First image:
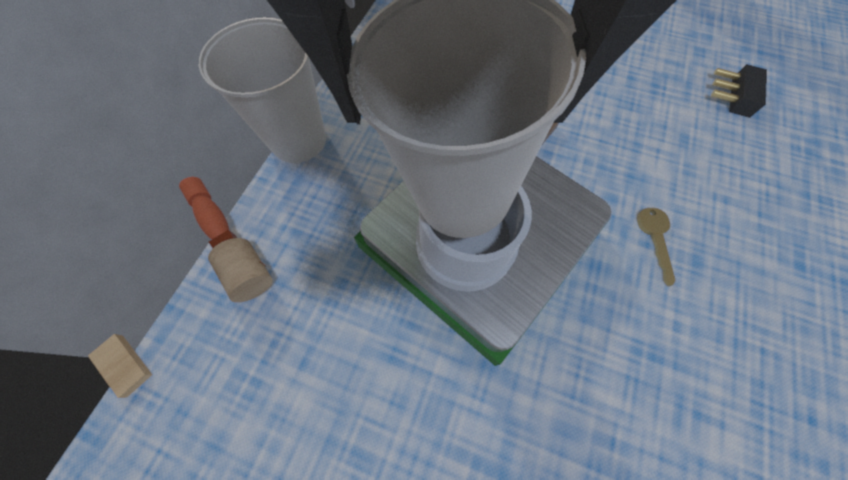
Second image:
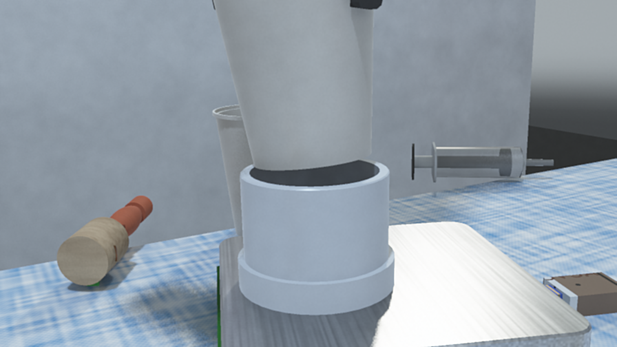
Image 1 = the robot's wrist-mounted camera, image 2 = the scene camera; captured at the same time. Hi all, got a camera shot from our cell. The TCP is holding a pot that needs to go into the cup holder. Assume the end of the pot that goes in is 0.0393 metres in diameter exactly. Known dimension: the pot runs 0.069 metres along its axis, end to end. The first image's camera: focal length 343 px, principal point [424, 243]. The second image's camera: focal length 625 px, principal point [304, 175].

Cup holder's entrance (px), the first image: [475, 208]
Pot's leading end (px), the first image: [463, 195]
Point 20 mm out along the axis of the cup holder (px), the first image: [482, 183]
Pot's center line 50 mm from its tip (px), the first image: [462, 109]
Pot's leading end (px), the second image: [312, 158]
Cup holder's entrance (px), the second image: [314, 170]
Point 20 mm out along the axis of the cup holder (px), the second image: [313, 108]
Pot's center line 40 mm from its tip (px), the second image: [298, 37]
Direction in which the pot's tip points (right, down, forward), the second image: [0.11, 0.98, 0.17]
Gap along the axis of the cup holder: 2.3 mm
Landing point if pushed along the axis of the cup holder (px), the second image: [312, 165]
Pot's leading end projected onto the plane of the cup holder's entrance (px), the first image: [463, 198]
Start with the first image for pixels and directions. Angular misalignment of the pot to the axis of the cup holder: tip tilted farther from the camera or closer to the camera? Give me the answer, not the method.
Farther
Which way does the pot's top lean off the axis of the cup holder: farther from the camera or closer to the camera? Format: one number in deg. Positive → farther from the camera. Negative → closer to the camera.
-2.2
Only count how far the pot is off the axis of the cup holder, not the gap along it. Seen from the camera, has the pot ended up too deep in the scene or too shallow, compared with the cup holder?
Too deep
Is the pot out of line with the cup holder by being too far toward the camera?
No
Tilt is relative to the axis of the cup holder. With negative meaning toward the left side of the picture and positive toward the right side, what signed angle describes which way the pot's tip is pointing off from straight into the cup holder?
+6.0°
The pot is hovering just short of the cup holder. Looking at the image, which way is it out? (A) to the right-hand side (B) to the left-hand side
B
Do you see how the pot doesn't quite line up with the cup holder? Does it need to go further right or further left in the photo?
It needs to go further right.
